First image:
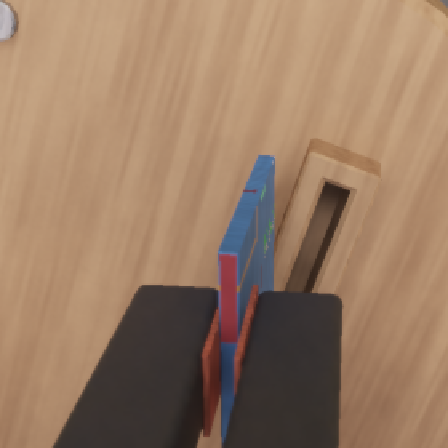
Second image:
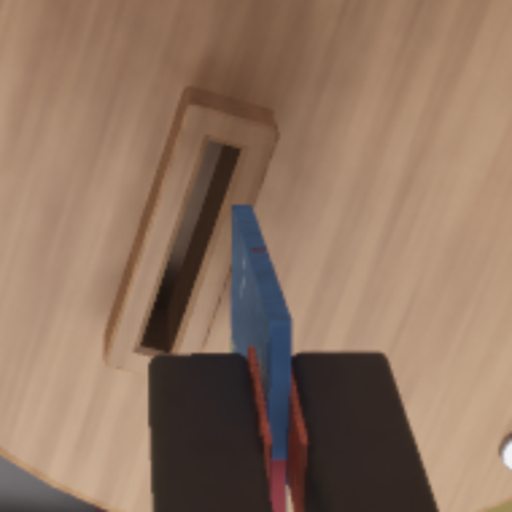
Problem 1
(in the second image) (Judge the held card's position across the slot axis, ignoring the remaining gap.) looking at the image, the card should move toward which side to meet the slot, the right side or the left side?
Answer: the left side
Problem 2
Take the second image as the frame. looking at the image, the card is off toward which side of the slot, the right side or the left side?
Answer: the right side
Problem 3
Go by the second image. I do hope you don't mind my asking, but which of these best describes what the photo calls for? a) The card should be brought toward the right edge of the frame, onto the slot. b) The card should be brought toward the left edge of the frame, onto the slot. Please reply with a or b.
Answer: b
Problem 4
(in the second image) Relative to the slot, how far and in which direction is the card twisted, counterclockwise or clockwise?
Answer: It's twisted 17° counterclockwise.
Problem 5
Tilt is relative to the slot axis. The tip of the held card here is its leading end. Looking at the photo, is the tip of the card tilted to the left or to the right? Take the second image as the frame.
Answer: To the left.
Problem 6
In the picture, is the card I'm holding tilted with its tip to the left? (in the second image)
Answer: Yes
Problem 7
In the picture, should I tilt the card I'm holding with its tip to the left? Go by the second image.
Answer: No
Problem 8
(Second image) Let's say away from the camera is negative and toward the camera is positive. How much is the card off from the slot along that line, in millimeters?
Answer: -6.1 mm
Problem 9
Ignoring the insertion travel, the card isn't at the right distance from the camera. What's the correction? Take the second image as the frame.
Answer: Bring it closer to the camera.
